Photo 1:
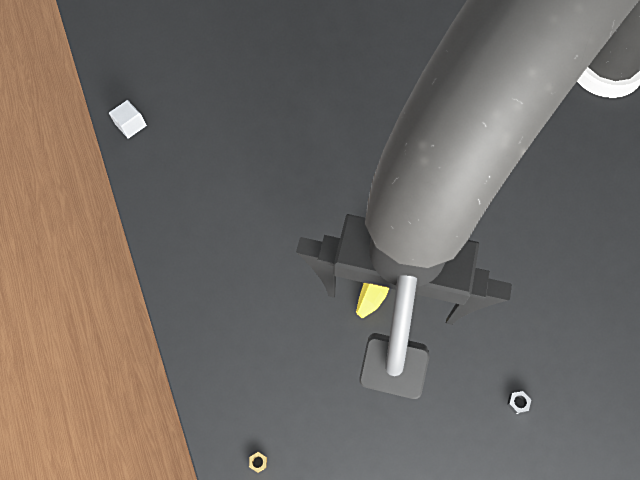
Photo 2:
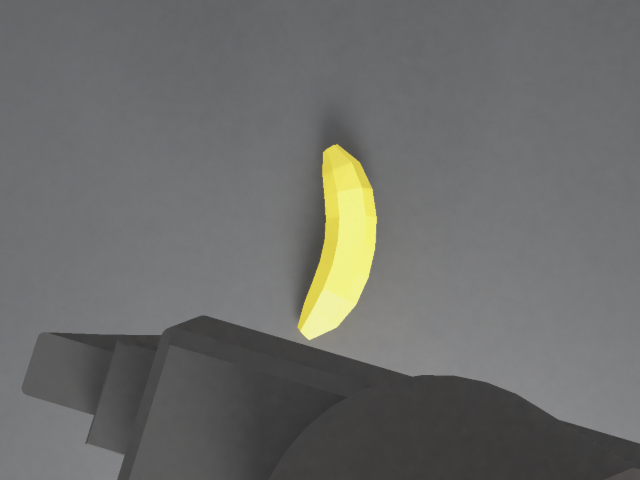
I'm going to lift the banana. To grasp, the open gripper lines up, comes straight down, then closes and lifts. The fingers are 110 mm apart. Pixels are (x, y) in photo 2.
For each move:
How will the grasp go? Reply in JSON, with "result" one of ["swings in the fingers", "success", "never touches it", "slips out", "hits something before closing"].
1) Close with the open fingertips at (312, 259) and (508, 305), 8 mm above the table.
{"result": "success"}
